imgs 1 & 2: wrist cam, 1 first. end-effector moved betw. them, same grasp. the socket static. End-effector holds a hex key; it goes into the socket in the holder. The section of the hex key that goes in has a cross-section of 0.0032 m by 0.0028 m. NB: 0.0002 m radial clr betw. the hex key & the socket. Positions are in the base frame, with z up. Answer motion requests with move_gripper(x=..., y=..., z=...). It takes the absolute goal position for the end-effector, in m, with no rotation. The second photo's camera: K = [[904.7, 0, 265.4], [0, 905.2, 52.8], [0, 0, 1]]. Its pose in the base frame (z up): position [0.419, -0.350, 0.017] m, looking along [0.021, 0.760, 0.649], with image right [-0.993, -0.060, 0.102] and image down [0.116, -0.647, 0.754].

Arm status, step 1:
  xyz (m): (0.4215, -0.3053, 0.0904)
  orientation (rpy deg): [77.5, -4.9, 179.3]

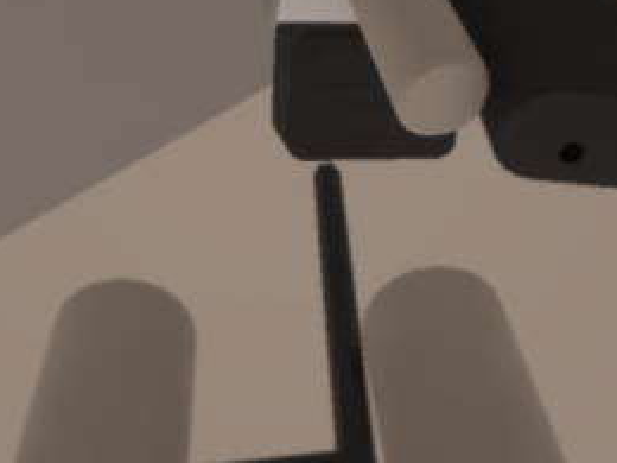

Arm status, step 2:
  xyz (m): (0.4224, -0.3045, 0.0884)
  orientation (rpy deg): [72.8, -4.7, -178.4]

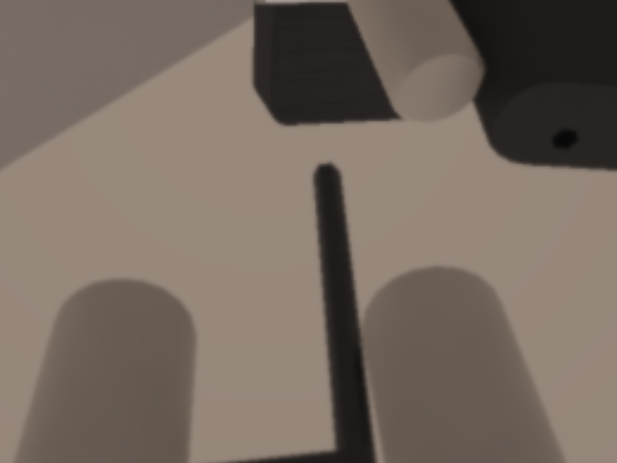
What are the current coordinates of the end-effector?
(0.4224, -0.3045, 0.0884)
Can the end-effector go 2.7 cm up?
move_gripper(x=0.4224, y=-0.3045, z=0.1154)
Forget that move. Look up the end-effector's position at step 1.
(0.4215, -0.3053, 0.0904)
